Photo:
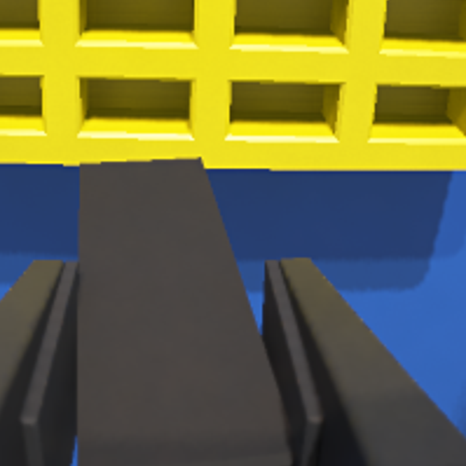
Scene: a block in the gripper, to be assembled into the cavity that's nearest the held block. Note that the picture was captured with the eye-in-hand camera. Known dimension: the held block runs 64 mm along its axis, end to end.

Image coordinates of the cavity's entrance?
(135, 108)
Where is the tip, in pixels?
(141, 180)
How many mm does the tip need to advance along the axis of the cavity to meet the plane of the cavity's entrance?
35.0 mm
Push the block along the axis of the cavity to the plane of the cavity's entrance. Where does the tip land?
(147, 103)
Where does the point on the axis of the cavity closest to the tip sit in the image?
(125, 186)
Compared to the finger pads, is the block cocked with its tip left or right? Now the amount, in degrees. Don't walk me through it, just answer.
left, 6°
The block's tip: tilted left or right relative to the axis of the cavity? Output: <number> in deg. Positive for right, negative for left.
-6
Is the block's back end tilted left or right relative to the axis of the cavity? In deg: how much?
right, 6°
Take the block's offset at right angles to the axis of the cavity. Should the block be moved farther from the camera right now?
Yes
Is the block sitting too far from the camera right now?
No
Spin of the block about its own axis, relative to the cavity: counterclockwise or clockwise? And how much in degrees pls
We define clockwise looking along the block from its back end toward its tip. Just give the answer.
counterclockwise, 2°
